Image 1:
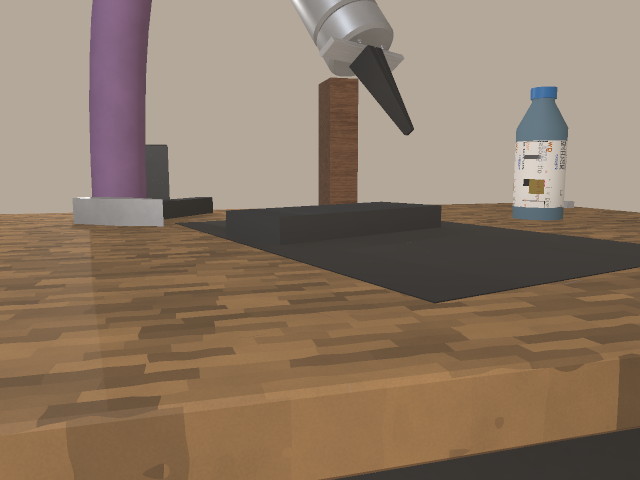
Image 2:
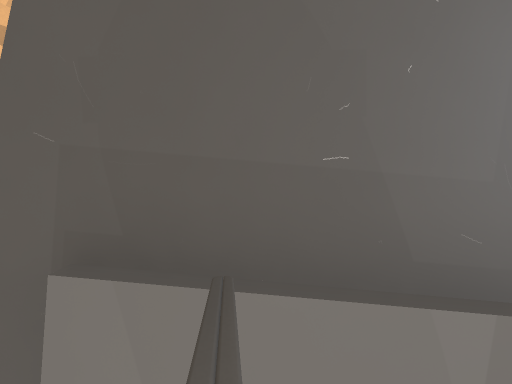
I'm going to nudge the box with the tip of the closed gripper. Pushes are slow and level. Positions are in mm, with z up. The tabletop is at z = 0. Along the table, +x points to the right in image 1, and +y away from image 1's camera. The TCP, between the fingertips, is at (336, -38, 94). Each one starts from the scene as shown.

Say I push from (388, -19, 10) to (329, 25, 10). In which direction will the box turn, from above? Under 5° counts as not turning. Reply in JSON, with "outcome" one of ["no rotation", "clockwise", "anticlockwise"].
{"outcome": "anticlockwise"}

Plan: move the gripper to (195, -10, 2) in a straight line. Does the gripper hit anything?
Yes

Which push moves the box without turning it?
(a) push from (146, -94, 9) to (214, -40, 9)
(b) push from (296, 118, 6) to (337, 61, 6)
(a)

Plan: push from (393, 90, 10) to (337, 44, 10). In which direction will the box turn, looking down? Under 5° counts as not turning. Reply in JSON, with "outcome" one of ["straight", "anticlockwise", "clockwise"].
{"outcome": "straight"}

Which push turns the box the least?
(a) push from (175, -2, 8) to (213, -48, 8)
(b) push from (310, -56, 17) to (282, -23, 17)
(b)

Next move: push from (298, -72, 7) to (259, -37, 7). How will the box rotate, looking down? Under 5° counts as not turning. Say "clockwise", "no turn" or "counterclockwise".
clockwise
